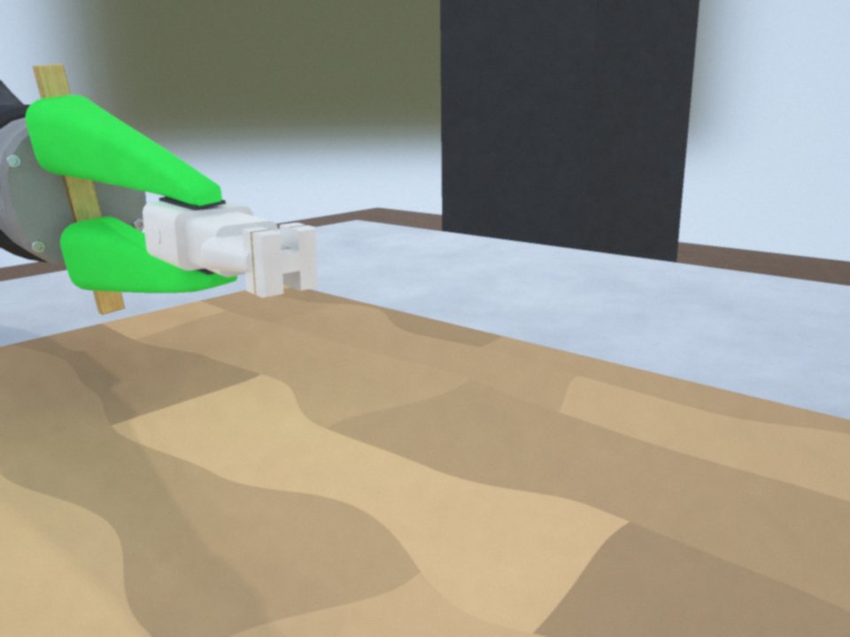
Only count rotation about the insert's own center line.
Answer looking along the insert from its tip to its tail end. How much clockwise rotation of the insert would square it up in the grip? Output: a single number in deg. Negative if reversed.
-7
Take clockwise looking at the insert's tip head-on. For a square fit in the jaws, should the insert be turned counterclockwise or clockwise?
Counterclockwise
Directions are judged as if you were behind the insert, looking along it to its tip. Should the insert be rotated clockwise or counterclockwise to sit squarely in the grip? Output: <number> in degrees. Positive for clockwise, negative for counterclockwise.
+7
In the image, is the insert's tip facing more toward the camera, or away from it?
Toward
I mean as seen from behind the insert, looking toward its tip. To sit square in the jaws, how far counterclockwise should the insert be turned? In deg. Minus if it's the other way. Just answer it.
-7
